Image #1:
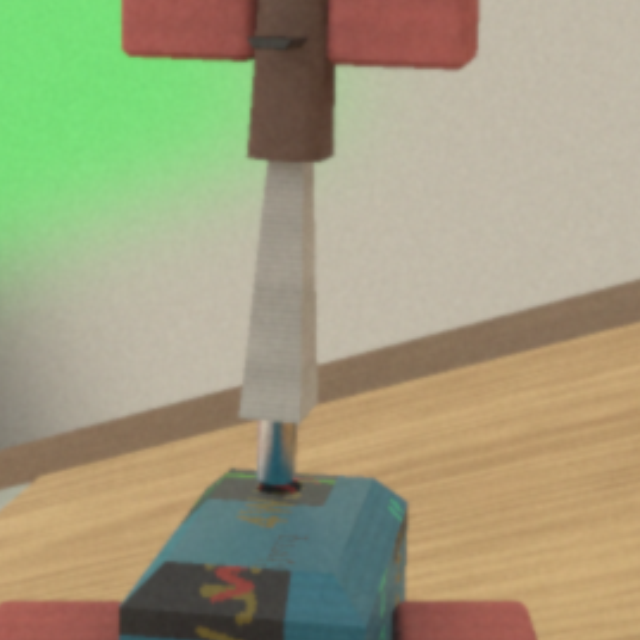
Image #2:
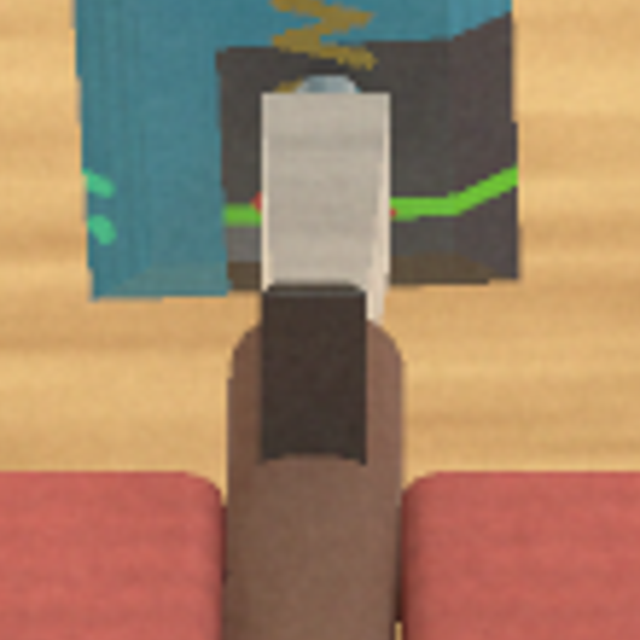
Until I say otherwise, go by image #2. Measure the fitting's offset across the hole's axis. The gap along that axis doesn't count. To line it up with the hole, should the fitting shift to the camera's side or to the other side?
the other side

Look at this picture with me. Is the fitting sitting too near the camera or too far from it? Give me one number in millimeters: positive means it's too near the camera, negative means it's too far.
+1.7 mm

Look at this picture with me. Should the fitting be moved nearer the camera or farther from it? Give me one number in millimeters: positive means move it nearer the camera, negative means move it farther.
-1.7 mm
